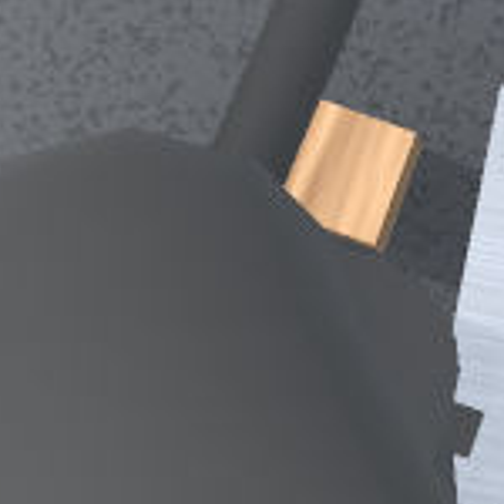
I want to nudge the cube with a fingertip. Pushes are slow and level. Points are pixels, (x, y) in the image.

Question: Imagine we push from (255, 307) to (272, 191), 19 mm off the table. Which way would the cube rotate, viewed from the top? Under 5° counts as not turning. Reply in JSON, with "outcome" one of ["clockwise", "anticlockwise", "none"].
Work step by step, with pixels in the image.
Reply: In the image, it goes mostly up.
The center of mass is at (344, 174).
The push's line passes left of the center of mass.
Pushing up, left of the center of mass, turns it clockwise.
Answer: {"outcome": "clockwise"}
